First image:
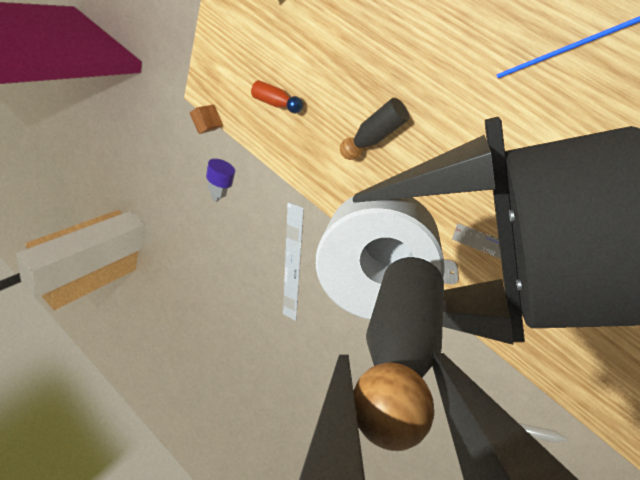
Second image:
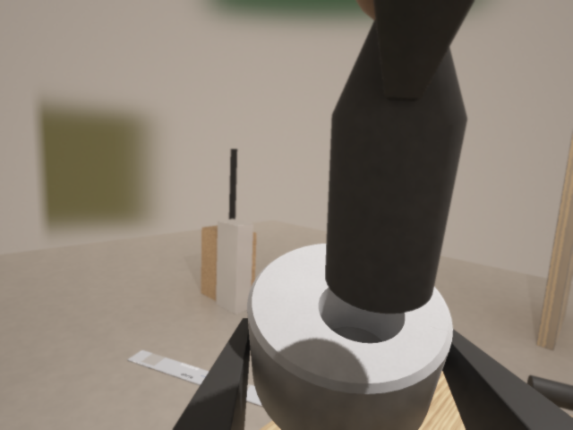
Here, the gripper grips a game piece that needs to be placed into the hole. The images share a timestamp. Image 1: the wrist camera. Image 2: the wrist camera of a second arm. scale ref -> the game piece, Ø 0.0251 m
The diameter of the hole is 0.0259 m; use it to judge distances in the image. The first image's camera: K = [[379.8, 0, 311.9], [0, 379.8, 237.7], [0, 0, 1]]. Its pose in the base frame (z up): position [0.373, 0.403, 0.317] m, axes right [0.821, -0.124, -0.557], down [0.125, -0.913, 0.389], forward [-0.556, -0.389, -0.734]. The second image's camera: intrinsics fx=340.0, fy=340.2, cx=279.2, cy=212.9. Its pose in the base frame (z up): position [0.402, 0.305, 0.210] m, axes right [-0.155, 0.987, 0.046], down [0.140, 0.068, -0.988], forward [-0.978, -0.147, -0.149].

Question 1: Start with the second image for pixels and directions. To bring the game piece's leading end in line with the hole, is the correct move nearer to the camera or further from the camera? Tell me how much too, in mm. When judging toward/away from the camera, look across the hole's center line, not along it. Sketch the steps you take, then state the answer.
The second image: leading end at (376,280), hole at (360,308)
The first image: leading end at (412,282), hole at (386,261)
Let g be the gap along the axis, d the offset away from the second image's camera, and s the offset to the right in the second image
s ≈ 3.0 mm
In the second image it looks 7.2 mm out along the axis: 0.72 g + 0.69 d - 0.01 s = 7.2
In the first image it looks 11.9 mm across the axis (right is positive): -1.0 d + 0.02 s = 11.9
Solving: g = 21.4 mm, d = -11.8 mm
Answer: further, 11.8 mm
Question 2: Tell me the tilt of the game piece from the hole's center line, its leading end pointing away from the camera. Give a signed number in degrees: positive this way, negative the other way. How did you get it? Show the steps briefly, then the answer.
Leading end at (376,280)
30 mm back along its center line: (390,159)
If it were straight, that would be at (396,164)
The difference has a component of 4.9 px further from the camera
At about 1.72 px/mm, that's 4.9 / 1.72 = 2.8 mm
Its tail end leans asin(2.8 / 30) = 5° that way, so its leading end points nearer to the camera
Answer: -5
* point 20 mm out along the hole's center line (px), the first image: (384,282)
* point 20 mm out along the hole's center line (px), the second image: (368,255)
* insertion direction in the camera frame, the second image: [0.01, 0.87, 0.49]
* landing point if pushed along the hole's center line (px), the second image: (366,341)
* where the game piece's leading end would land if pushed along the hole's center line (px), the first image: (412,259)
